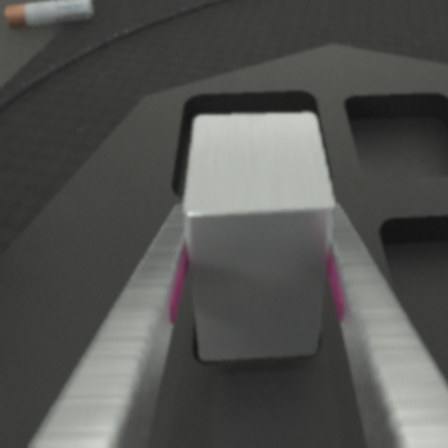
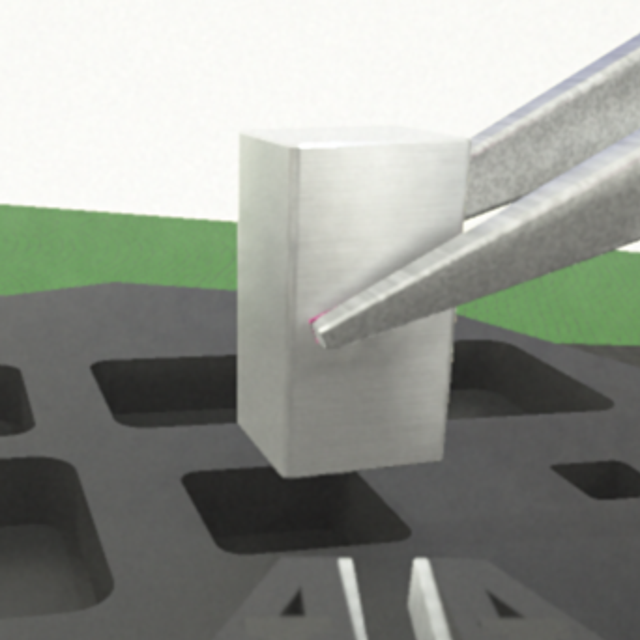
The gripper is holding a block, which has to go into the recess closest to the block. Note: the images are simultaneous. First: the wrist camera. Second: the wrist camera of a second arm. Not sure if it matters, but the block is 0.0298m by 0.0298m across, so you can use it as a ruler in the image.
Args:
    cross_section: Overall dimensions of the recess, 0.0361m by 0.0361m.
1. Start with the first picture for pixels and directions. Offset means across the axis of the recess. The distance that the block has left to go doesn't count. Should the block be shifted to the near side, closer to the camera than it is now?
No

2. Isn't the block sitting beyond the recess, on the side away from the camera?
No

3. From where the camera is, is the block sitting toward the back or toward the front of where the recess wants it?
front

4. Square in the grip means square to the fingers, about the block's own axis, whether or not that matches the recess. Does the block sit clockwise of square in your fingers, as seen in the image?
No

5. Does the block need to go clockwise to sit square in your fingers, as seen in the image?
Yes

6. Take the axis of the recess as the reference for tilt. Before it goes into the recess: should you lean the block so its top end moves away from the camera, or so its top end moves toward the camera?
toward

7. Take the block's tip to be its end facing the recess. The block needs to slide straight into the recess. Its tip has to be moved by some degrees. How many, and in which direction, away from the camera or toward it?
2 degrees, away from the camera.
